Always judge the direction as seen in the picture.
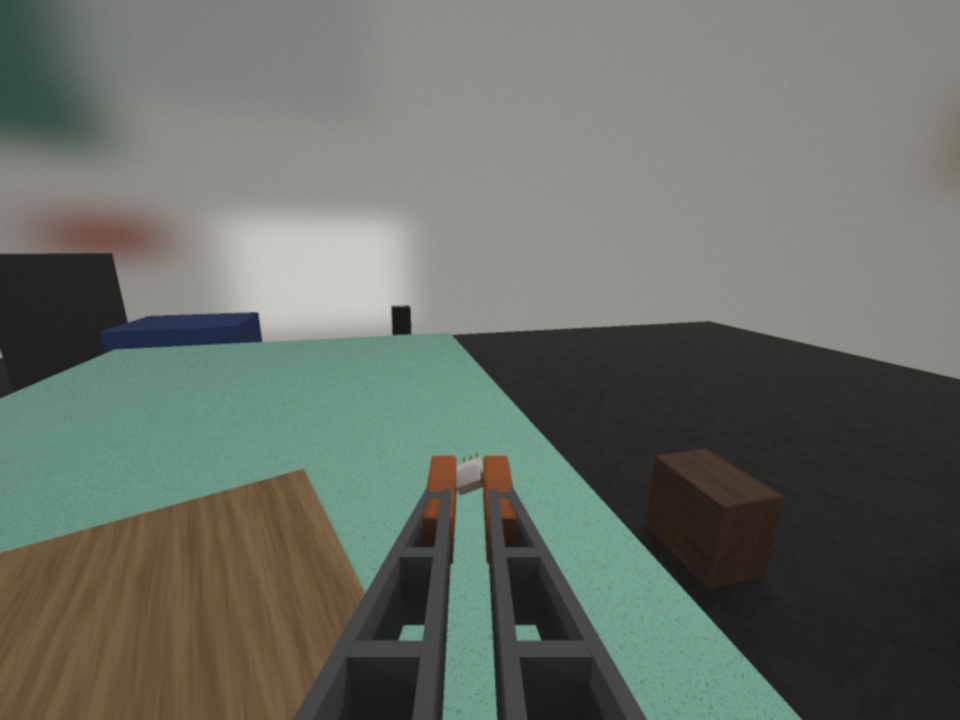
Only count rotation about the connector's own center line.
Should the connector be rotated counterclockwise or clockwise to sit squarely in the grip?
Clockwise
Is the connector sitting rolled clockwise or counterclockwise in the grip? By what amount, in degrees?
Counterclockwise, 23°
